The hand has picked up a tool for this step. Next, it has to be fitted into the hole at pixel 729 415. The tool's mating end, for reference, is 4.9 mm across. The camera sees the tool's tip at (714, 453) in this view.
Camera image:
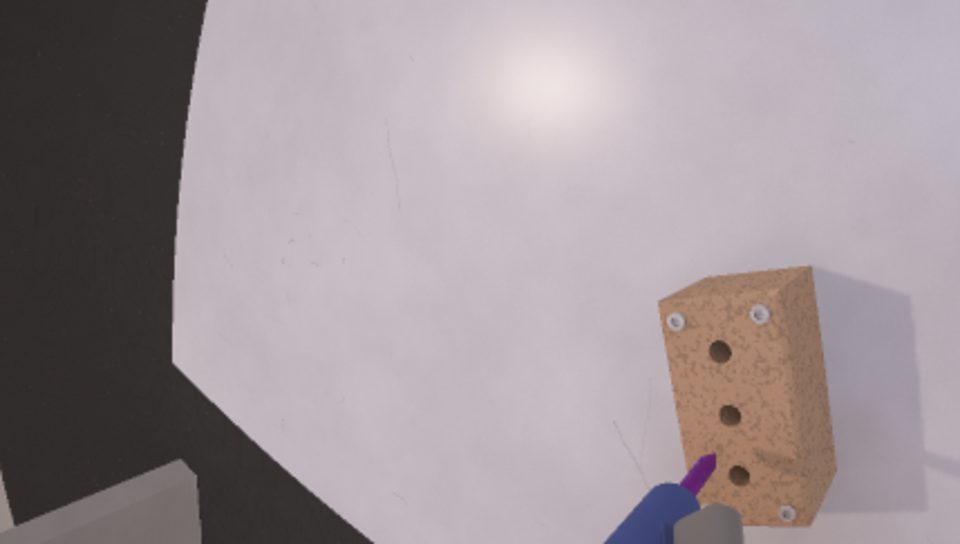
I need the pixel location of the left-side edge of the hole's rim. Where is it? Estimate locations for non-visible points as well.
(718, 414)
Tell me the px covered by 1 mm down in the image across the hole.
3.5
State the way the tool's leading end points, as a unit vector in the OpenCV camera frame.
[0.33, -0.14, 0.93]
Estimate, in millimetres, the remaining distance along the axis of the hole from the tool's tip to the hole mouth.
9.1 mm
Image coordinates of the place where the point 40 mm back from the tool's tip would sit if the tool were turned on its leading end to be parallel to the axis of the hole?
(648, 527)
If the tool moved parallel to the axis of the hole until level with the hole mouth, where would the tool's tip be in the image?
(726, 440)
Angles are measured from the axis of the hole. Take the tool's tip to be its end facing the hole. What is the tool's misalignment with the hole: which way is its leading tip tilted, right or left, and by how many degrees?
Left, 4.5 degrees
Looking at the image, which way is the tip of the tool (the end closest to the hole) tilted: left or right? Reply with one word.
left
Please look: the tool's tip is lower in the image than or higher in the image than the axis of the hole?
lower
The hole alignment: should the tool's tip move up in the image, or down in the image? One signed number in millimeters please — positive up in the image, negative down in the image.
7.3
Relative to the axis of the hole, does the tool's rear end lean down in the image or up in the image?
up
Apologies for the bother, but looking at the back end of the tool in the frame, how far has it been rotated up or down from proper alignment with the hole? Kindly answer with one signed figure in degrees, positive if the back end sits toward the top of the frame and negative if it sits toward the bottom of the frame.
+2.5°
